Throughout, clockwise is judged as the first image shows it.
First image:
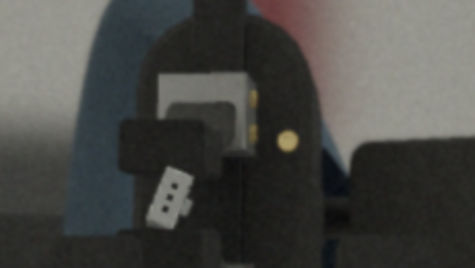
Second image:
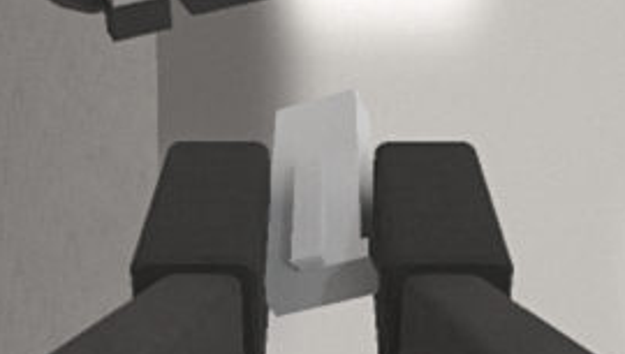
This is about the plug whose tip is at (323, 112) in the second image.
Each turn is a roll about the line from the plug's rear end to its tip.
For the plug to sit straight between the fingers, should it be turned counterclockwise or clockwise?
counterclockwise
